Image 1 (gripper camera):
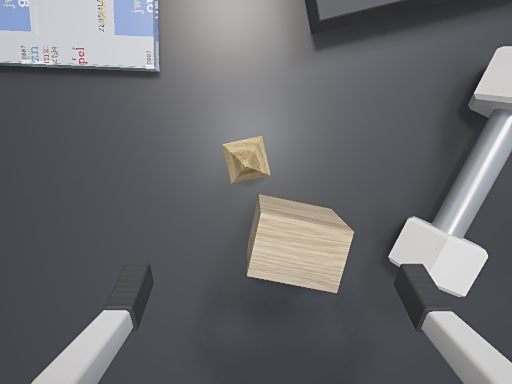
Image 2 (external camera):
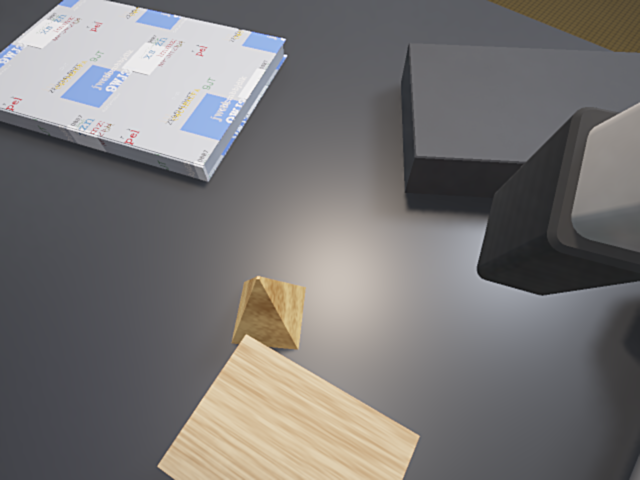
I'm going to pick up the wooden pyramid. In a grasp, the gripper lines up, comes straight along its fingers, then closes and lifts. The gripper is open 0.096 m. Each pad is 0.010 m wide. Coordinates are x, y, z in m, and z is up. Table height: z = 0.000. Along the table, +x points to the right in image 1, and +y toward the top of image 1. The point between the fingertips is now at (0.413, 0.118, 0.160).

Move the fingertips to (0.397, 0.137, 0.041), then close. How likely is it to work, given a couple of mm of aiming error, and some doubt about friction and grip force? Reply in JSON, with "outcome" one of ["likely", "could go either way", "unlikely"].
{"outcome": "unlikely"}

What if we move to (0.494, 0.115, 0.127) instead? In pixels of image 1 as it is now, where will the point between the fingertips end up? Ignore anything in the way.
(431, 249)
